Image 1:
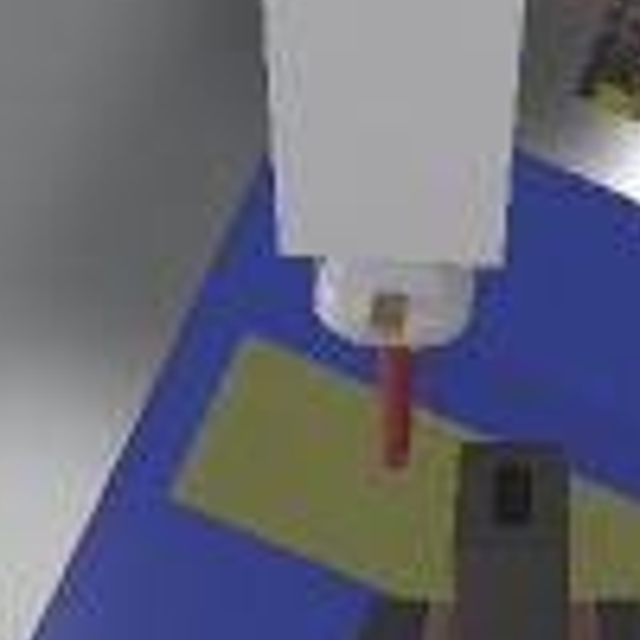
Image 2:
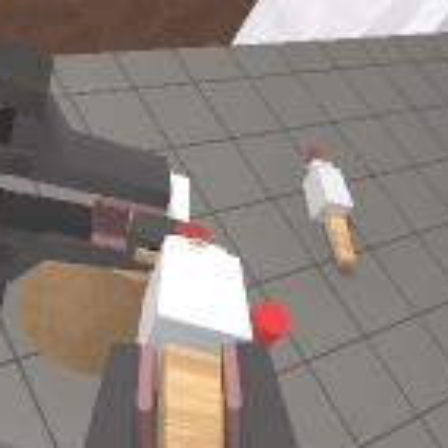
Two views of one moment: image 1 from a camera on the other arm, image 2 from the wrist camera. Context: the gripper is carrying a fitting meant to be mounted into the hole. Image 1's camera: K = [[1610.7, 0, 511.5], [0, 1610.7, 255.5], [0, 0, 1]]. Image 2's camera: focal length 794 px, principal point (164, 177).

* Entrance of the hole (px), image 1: (512, 494)
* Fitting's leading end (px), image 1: (396, 447)
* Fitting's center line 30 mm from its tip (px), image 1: (403, 98)
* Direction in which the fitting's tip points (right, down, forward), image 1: [-0.05, 0.89, 0.45]
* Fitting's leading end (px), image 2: (191, 227)
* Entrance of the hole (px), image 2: (156, 254)
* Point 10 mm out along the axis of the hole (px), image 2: (155, 276)
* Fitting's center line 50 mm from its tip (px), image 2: (190, 371)
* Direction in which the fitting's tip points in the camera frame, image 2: [0.03, -0.45, 0.89]
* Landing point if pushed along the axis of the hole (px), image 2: (191, 226)
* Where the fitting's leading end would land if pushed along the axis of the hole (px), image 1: (397, 451)
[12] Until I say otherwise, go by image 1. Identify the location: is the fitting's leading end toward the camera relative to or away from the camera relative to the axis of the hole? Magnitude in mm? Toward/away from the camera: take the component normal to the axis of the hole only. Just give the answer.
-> Away, 6.3 mm
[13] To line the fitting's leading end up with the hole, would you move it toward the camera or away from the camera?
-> Toward
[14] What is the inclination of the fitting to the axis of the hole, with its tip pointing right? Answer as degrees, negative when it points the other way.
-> -3
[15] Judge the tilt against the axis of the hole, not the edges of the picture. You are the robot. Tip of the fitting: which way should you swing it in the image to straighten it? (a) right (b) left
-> a
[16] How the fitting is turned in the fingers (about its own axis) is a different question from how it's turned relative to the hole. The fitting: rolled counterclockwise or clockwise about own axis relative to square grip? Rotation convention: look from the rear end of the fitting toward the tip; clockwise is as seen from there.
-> Clockwise
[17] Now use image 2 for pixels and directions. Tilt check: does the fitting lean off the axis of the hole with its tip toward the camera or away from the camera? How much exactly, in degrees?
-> Toward, 3°
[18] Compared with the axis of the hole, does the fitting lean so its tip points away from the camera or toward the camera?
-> Toward
